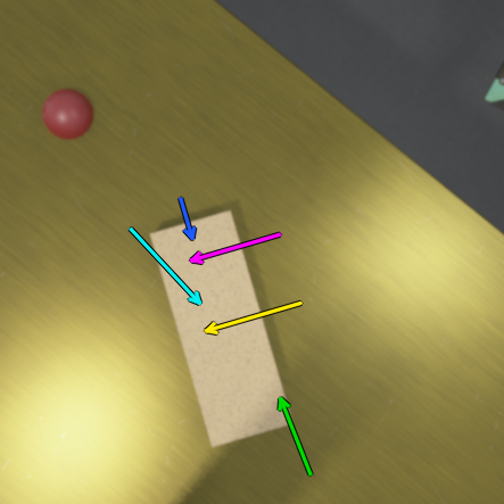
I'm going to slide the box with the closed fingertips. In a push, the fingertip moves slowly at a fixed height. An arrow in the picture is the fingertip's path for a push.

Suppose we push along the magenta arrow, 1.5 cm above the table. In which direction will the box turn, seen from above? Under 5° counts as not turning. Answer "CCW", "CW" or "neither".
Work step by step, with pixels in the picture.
The push goes from [279, 234] to [191, 260].
In the picture, it goes mostly left.
The center of mass is at [221, 326].
The push's line passes above the center of mass.
Pushing left, above the center of mass, turns it counterclockwise.
Answer: CCW
